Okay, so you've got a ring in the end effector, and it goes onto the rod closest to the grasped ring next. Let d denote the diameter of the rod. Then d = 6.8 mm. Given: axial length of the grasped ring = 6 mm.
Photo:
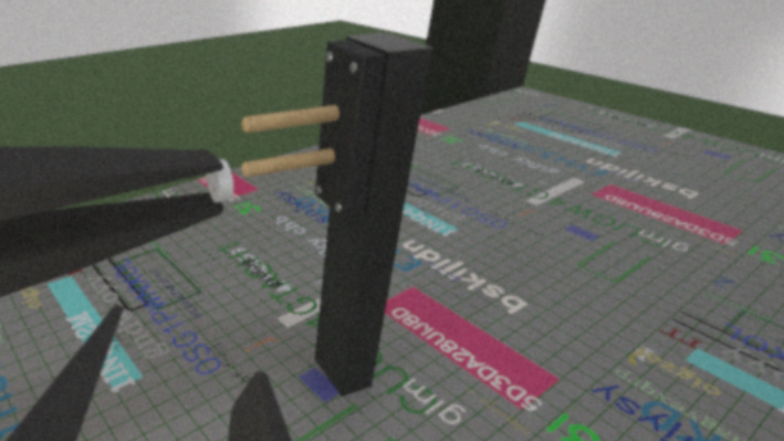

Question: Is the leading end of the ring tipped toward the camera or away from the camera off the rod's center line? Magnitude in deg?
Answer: 0°
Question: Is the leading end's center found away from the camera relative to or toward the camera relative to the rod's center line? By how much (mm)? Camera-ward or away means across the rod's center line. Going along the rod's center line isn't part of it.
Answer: Toward, 2.0 mm
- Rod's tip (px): (243,170)
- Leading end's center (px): (226,179)
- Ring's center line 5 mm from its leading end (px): (215,181)
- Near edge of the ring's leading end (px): (232,178)
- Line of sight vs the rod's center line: 70°
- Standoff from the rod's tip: 9.4 mm
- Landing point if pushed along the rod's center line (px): (245,176)
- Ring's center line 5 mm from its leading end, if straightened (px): (215,181)
